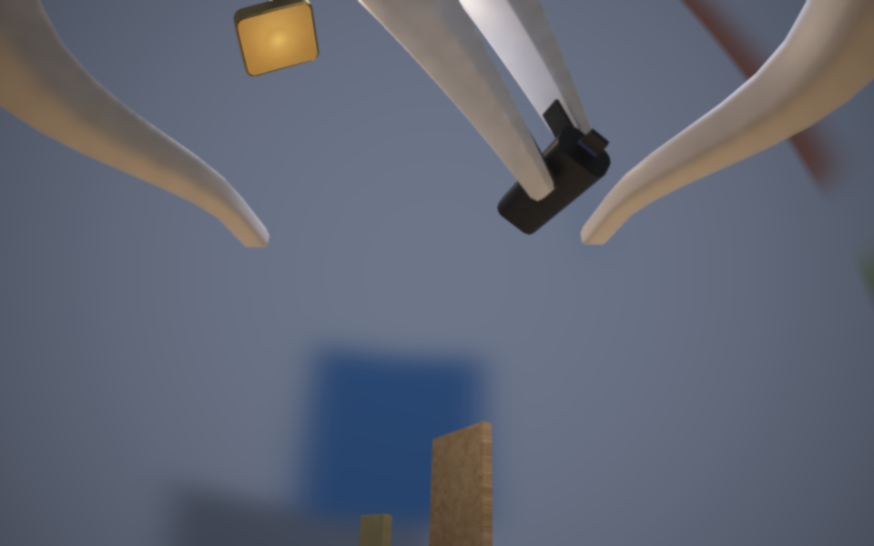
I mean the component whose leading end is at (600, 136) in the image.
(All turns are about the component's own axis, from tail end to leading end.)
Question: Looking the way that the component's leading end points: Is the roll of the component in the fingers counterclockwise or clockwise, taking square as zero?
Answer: Clockwise

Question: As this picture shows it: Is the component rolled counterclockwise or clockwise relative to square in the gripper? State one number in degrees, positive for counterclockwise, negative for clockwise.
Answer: 30

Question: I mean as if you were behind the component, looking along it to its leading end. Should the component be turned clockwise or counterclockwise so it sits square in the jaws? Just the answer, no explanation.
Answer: Counterclockwise
